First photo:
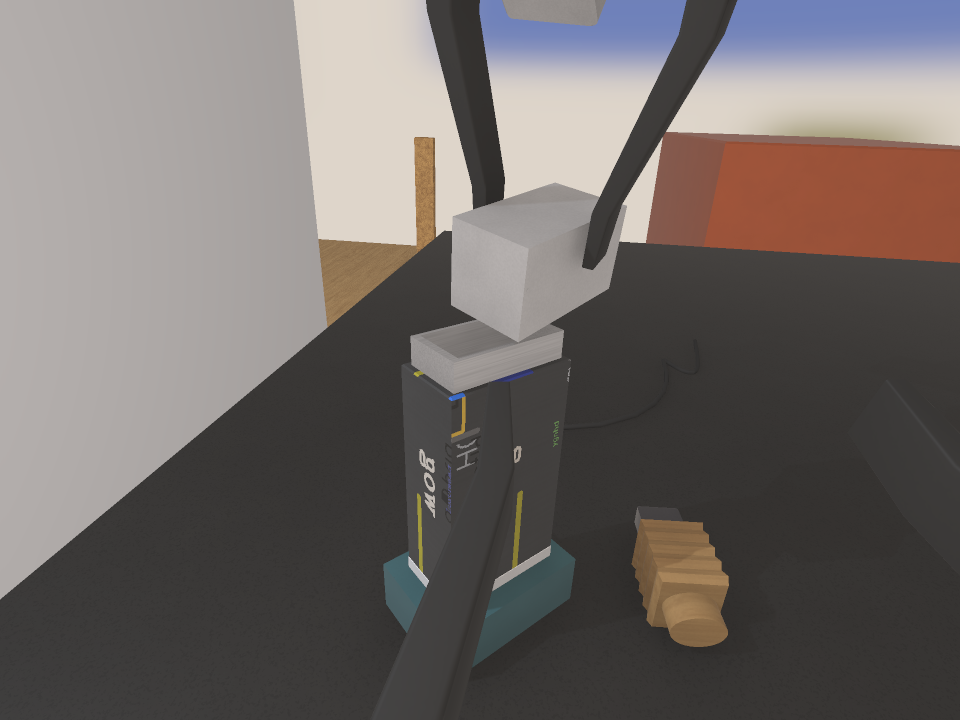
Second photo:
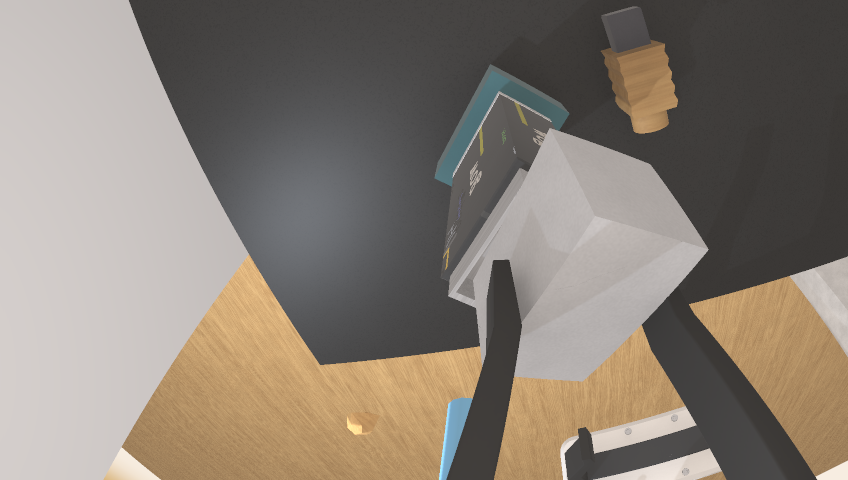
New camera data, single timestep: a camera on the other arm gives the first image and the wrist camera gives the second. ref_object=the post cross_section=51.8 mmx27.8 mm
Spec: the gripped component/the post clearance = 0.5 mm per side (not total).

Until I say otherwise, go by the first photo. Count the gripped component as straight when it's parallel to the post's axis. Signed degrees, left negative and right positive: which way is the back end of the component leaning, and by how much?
+2°
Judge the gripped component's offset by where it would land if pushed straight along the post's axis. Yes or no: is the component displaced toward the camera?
No
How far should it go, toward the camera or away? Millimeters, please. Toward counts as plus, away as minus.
+15.4 mm
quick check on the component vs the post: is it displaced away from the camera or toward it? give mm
away from the camera, 15.4 mm
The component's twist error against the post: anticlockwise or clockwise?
The twist error is anticlockwise.
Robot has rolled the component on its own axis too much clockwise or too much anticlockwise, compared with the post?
anticlockwise
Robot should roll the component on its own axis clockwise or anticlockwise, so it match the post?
clockwise
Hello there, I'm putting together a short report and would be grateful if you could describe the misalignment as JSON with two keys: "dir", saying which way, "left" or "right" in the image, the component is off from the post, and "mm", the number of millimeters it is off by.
{"dir": "right", "mm": 16.1}
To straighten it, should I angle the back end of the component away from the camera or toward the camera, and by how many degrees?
Away from the camera, 11 degrees
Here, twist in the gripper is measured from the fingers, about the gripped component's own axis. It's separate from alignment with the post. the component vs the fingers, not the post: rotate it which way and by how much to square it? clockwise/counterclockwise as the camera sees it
counterclockwise, 15°
